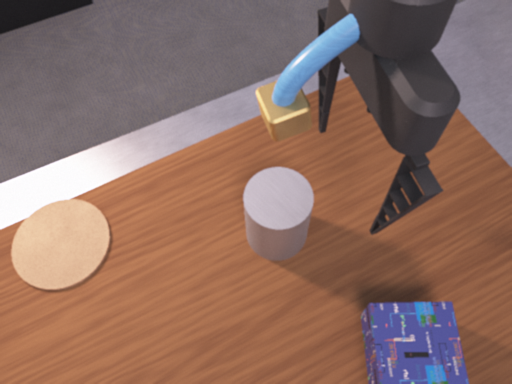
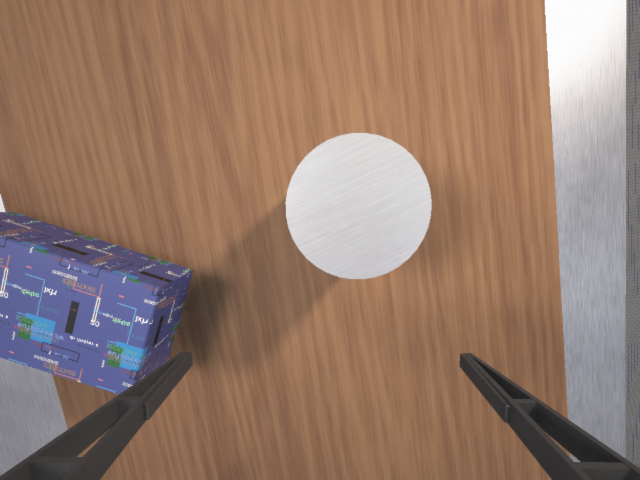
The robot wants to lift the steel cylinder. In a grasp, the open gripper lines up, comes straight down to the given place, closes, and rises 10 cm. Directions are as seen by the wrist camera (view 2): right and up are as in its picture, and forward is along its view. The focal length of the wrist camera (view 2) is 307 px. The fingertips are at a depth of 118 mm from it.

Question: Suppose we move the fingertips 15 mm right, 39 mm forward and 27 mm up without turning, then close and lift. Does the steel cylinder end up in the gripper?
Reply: No

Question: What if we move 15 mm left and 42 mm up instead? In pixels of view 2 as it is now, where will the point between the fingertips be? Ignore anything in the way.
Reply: (284, 248)

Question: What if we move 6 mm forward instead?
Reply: (324, 352)
